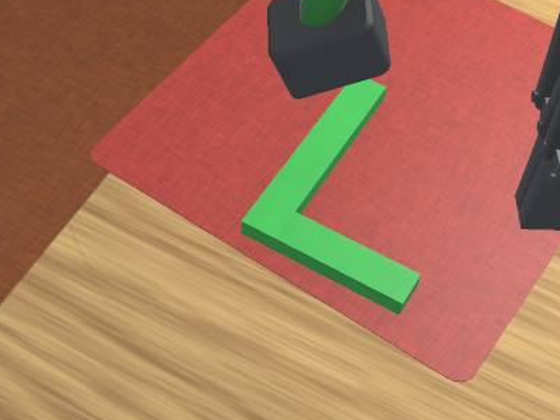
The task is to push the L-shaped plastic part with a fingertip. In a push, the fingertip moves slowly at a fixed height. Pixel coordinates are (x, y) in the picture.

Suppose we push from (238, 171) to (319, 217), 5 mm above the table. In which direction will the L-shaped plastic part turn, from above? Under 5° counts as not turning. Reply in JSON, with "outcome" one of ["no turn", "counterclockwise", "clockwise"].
{"outcome": "counterclockwise"}
